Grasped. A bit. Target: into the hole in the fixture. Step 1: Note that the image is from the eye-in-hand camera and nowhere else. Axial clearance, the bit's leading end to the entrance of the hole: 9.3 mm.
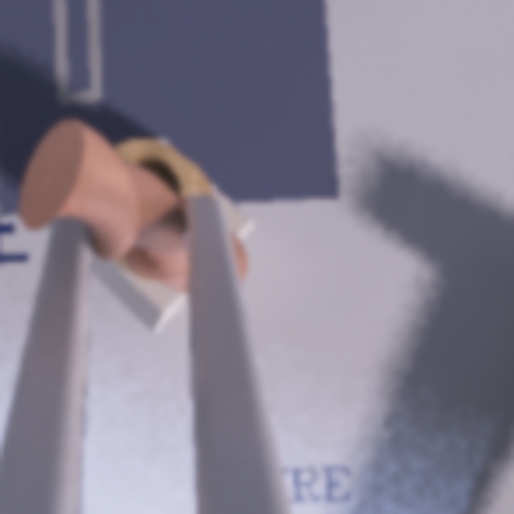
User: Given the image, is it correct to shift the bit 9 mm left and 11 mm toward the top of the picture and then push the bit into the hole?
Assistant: No. Swing the bit's tail end 7° right, pivoting on its leading end. Then make that move, and push it straight in.

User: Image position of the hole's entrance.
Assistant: (142, 190)

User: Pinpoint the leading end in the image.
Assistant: (212, 263)

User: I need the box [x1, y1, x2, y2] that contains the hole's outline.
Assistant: [106, 154, 179, 226]

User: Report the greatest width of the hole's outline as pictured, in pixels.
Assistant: 73 px

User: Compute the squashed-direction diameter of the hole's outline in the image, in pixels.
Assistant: 72 px

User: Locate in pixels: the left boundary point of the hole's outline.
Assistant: (106, 190)

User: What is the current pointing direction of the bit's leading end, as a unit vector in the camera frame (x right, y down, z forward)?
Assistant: [0.22, 0.26, 0.94]

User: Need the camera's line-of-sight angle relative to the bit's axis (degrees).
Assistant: 11°

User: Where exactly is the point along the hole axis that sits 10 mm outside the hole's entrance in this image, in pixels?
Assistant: (135, 177)

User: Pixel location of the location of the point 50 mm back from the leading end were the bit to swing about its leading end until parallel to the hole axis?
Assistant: (187, 203)

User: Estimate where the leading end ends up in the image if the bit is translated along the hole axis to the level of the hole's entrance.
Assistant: (215, 271)
